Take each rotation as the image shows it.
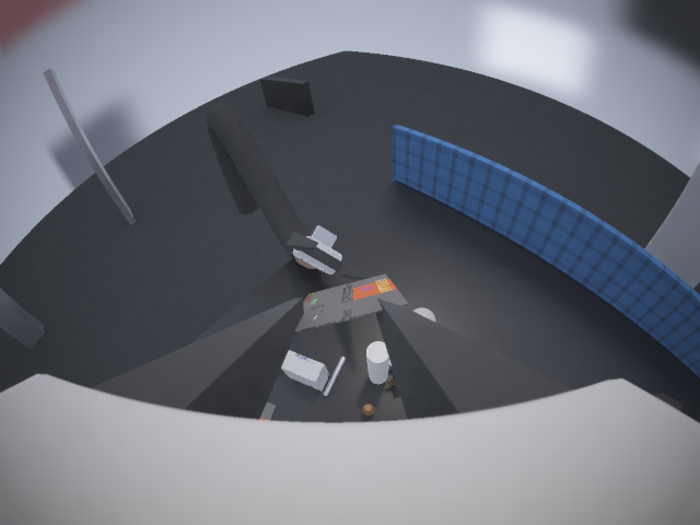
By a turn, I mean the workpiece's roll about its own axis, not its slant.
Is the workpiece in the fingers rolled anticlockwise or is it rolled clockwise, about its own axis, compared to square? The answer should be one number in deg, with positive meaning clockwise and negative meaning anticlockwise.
-13.9
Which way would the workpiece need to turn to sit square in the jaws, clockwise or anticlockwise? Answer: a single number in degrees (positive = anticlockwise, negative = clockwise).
-13.9
